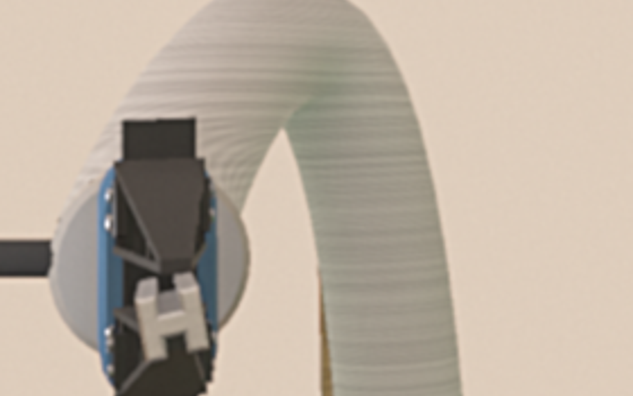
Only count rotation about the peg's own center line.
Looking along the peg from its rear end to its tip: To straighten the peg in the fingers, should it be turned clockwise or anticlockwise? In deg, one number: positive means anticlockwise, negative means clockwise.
10
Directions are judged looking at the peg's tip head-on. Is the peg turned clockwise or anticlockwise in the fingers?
anticlockwise
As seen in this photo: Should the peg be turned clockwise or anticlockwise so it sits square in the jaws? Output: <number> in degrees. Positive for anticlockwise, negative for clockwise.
-10
